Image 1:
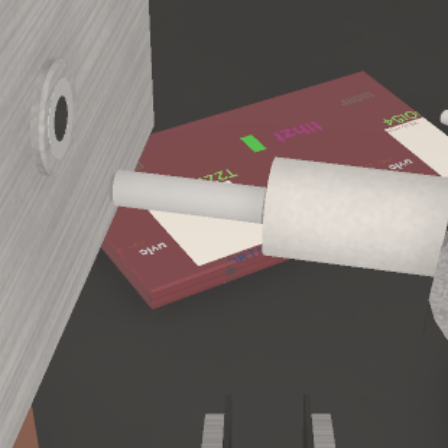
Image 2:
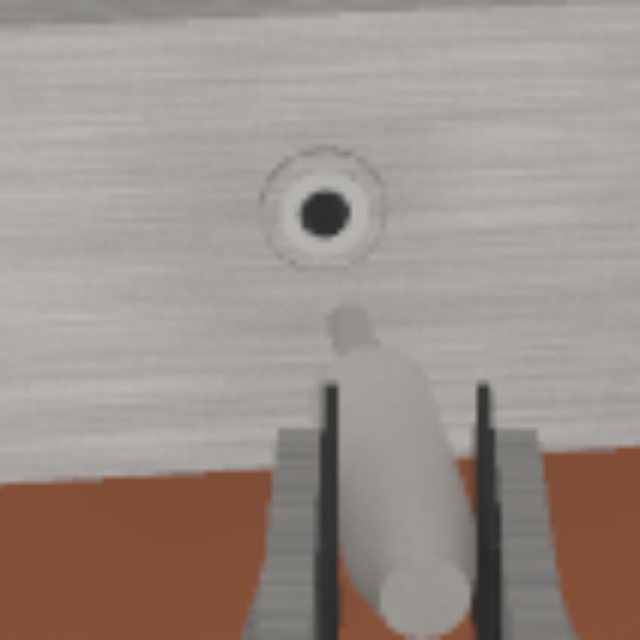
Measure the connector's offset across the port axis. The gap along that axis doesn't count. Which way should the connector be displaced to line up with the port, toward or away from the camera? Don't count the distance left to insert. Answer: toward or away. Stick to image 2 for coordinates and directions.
toward
